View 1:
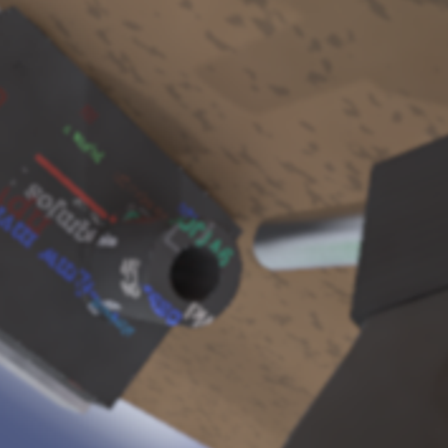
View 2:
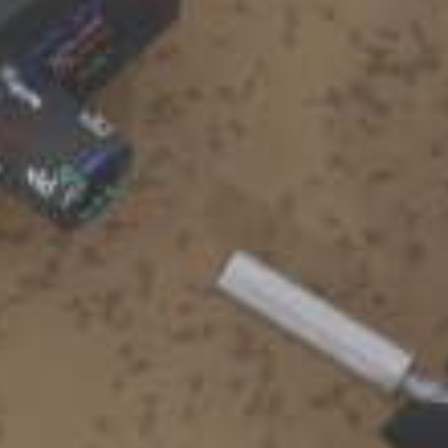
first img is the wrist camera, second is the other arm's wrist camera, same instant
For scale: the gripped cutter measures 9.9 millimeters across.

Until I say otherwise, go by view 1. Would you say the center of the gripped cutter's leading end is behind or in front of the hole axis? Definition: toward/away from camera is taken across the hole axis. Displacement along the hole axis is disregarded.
In front

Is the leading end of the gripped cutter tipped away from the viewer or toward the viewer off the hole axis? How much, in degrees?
Away, 6 deg

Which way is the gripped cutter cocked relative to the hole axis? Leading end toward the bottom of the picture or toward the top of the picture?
Down

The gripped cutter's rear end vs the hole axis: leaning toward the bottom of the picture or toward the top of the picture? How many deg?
Up, 5 deg
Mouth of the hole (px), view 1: (196, 272)
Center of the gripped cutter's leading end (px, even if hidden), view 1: (275, 242)
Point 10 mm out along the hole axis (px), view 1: (224, 275)
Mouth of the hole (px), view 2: (97, 188)
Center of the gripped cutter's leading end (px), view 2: (223, 269)
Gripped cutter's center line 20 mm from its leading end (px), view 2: (310, 322)
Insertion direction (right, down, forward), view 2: [-0.75, -0.60, 0.27]
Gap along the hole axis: 28.6 mm
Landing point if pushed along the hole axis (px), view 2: (116, 182)
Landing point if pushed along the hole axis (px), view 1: (192, 238)
